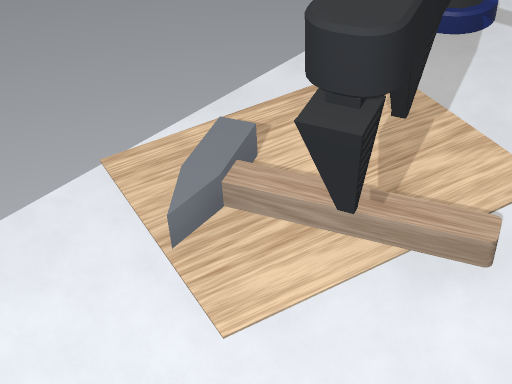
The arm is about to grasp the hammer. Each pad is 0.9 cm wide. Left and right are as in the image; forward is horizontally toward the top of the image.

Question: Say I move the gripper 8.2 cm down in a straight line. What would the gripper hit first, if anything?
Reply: The hammer
